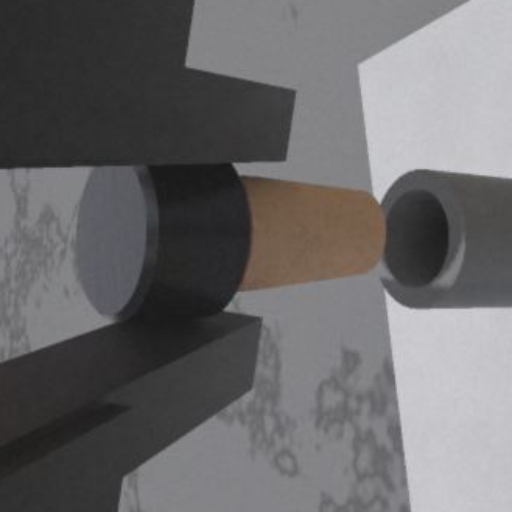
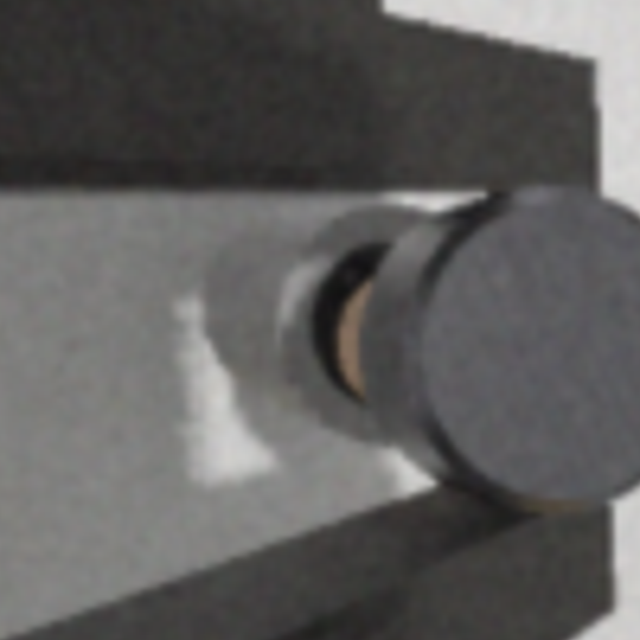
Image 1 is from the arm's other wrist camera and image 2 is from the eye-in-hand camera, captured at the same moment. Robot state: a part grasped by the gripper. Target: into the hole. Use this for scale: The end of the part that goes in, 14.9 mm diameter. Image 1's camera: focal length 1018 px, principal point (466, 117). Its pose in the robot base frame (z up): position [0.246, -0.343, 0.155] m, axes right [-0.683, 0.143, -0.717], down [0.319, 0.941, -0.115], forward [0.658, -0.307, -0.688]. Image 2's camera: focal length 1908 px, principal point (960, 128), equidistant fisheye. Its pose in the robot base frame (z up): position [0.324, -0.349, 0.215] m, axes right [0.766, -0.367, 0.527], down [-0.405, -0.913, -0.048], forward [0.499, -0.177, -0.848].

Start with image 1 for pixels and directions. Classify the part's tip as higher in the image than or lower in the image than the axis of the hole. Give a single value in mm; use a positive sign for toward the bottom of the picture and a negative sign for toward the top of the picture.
-0.5

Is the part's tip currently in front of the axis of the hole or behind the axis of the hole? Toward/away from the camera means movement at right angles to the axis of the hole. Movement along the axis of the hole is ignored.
in front

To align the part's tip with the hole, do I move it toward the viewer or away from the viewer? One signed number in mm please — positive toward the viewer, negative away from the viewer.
-2.1

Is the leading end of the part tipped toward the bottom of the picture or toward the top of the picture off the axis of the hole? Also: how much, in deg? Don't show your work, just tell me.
2° up
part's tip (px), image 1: (359, 232)
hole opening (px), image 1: (415, 238)
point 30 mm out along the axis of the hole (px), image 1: (244, 230)
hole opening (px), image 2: (394, 325)
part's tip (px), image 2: (410, 343)
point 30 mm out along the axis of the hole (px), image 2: (499, 344)
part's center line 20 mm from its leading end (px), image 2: (484, 346)
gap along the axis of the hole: 12.4 mm
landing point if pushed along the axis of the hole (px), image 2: (373, 334)
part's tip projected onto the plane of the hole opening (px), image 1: (424, 235)

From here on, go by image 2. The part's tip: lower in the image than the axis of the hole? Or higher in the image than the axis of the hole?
lower

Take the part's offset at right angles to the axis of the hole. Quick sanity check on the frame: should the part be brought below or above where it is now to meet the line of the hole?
Above
